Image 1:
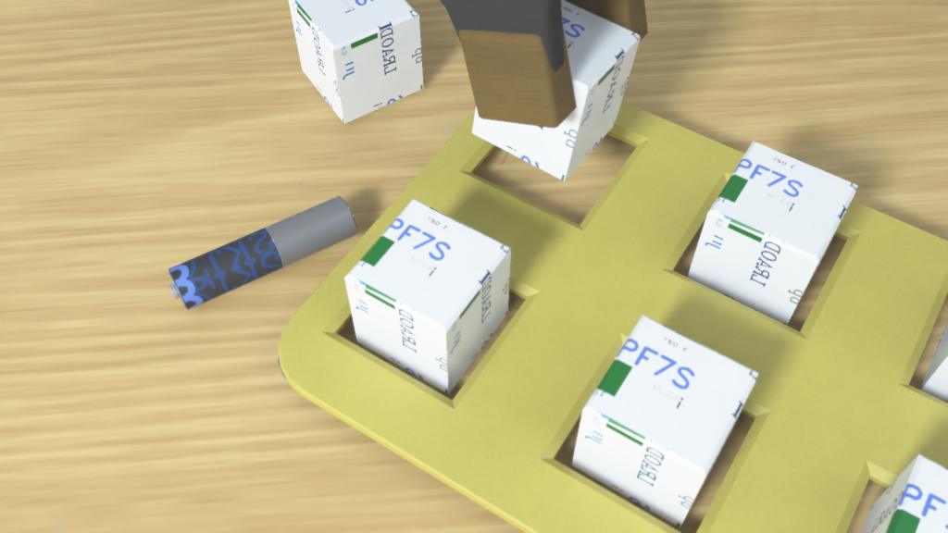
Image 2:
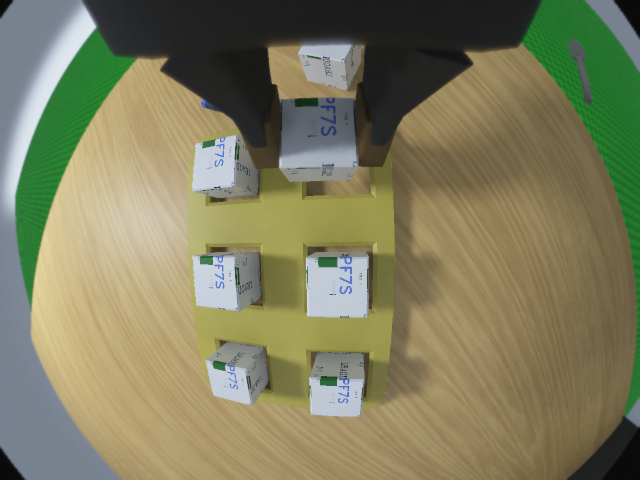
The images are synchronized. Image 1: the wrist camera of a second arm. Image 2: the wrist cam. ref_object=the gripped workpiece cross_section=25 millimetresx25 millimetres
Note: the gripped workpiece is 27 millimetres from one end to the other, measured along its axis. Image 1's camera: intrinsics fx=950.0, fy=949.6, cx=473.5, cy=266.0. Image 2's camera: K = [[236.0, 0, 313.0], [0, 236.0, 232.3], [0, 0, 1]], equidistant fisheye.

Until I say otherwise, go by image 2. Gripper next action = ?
Tilt the gripped workpiece's back end 7° to the left and 5° further from the camera, pivoting on its lower end. Shift the gripped workpiece 6.6 mm to the right and 2.3 mm nearer to the camera. Then slide it straight in.
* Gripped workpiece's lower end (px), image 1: (543, 131)
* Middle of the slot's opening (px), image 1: (555, 154)
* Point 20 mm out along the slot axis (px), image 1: (561, 97)
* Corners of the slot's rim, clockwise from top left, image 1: (533, 94), (639, 140), (580, 221), (470, 168)
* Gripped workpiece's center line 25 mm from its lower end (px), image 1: (563, 45)
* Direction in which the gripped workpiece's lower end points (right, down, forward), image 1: [-0.11, 0.65, 0.76]
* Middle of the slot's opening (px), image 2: (337, 162)
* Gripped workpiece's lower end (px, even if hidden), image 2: (318, 153)
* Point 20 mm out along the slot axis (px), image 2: (333, 148)
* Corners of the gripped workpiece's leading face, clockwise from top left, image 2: (291, 129), (344, 128), (346, 179), (291, 180)
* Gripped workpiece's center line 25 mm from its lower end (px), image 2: (318, 132)
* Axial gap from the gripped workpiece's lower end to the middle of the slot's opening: 14.4 mm
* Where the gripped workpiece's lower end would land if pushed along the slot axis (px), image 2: (323, 162)
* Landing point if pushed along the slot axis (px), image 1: (540, 171)
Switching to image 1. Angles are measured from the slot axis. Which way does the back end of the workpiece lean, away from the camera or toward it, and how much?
Away from the camera, 6 degrees.
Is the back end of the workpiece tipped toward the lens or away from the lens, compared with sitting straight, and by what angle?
Away from the lens, 6°
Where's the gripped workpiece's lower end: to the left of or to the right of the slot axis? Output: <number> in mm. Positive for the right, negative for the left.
-3.4
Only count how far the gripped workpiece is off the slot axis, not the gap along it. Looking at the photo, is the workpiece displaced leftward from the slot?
Yes
